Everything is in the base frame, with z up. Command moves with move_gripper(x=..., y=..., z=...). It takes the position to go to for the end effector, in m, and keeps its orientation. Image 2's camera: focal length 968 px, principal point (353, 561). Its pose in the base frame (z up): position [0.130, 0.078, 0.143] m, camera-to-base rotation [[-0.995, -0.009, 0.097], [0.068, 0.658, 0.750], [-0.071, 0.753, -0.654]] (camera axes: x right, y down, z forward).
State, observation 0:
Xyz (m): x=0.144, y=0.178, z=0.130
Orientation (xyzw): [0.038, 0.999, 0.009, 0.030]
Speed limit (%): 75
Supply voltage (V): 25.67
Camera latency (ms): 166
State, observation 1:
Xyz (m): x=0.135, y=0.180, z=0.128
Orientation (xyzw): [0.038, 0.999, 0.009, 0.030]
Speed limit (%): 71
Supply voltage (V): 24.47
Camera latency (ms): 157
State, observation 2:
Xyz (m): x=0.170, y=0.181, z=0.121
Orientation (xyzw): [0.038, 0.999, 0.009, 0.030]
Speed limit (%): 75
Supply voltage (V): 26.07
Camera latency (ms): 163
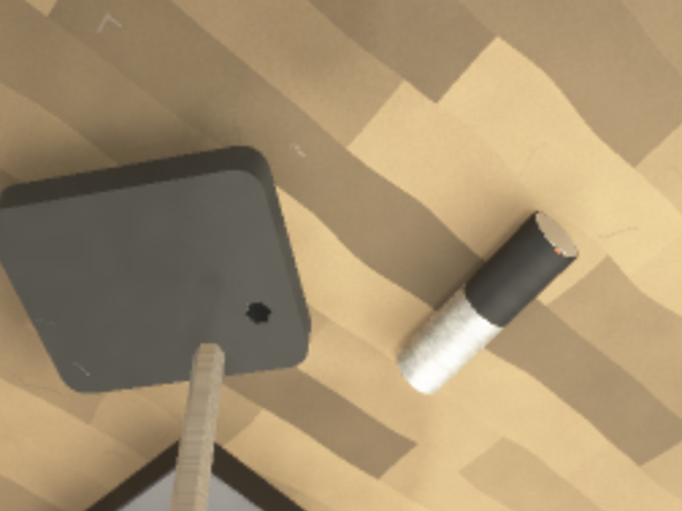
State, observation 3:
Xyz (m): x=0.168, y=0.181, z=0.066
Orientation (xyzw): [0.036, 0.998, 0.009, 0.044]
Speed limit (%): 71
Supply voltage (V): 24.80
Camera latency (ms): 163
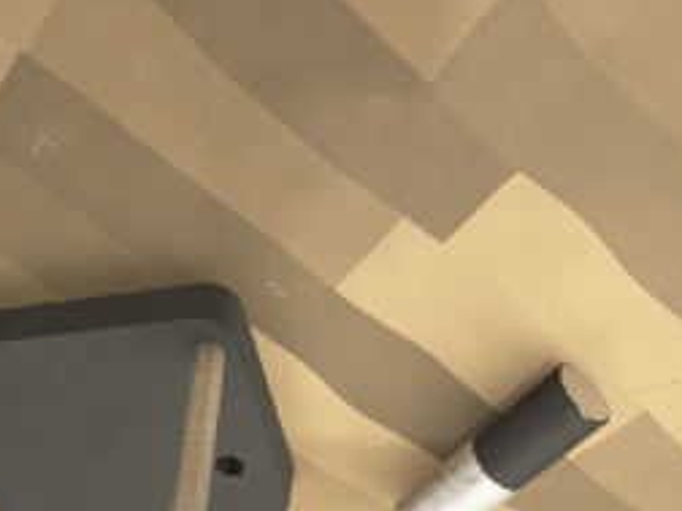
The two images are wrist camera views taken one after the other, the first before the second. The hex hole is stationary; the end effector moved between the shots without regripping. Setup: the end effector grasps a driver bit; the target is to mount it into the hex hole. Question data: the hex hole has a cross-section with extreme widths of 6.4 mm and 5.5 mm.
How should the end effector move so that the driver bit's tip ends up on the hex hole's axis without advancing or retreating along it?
move_gripper(x=0.170, y=0.211, z=0.066)
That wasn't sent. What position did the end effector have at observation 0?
x=0.144, y=0.178, z=0.130
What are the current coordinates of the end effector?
x=0.168, y=0.181, z=0.066
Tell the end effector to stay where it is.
move_gripper(x=0.168, y=0.181, z=0.066)
